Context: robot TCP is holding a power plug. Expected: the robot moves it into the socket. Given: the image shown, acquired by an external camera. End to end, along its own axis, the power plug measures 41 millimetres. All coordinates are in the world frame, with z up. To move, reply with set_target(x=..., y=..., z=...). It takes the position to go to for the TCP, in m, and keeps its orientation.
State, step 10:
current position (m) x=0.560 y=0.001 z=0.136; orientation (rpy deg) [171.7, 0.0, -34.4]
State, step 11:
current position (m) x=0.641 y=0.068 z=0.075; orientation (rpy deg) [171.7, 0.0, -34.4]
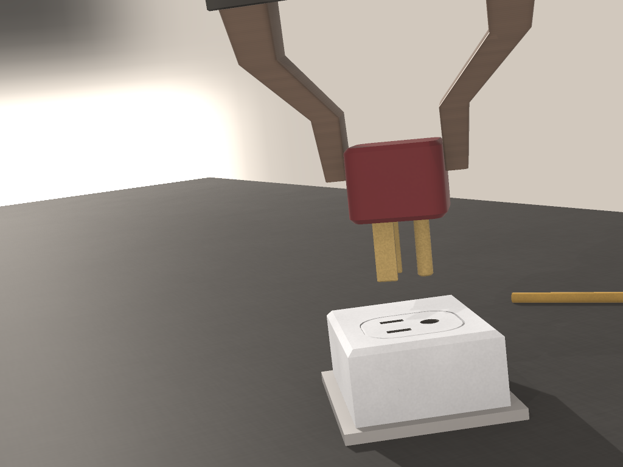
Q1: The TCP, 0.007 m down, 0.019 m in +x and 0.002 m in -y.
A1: set_target(x=0.660, y=0.066, z=0.068)
